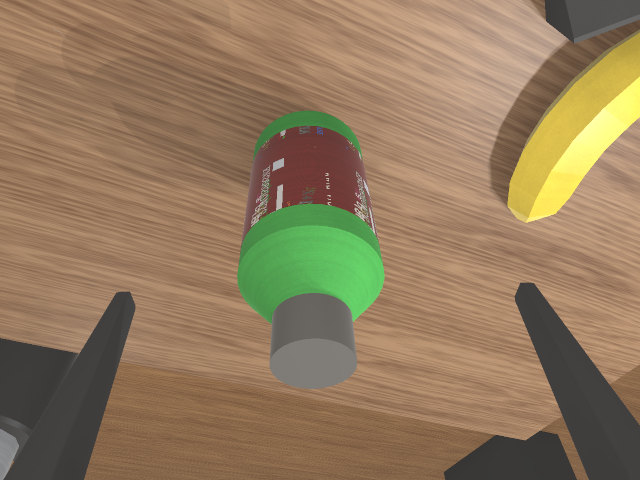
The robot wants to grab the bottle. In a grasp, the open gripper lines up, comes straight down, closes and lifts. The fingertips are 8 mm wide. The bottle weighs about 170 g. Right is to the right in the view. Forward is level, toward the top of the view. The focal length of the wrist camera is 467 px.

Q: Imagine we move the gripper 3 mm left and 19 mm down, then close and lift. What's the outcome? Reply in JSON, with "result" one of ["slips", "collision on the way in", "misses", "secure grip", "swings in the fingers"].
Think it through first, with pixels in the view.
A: Open fingertips: (138, 254) and (485, 247)
Their height above the table: 99 mm
Way in: clear.
Between the pads: nothing. They close 10 mm to the side of it.
Answer: {"result": "misses"}
